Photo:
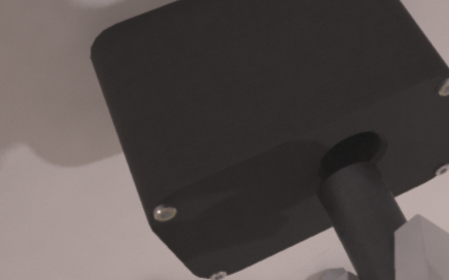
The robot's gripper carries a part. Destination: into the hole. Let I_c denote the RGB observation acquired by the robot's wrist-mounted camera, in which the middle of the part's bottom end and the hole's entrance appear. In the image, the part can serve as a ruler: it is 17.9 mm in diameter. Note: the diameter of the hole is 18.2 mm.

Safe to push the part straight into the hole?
Not yet. Swing the part's rear end 6° toward the camera, pivoting on its tip. Move the part 4.6 mm right. Then slide it straight in.
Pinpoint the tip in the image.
[344, 175]
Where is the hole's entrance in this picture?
[353, 157]
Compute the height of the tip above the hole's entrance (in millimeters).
3.4 mm
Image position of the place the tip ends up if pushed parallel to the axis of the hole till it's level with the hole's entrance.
[338, 166]
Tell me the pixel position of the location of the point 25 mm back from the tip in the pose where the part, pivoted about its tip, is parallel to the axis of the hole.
[385, 250]
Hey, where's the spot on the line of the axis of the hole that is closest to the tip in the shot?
[358, 167]
